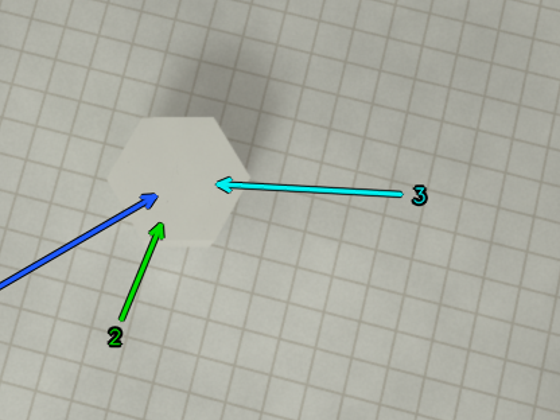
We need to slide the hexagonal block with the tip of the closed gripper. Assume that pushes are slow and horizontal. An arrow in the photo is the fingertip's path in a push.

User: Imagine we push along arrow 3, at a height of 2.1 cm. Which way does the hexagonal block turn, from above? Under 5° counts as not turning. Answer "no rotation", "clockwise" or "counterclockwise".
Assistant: no rotation

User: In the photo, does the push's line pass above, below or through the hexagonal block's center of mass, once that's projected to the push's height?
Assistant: Through it

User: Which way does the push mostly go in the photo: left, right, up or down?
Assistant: left
